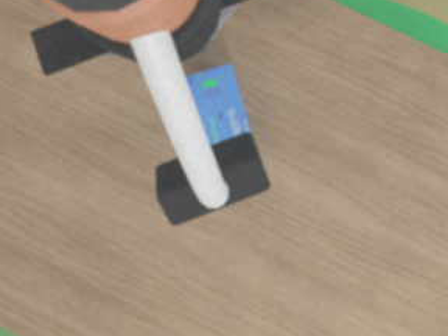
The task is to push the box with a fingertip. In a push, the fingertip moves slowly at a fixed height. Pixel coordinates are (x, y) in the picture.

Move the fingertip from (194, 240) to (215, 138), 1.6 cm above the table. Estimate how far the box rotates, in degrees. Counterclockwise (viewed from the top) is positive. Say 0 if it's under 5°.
0
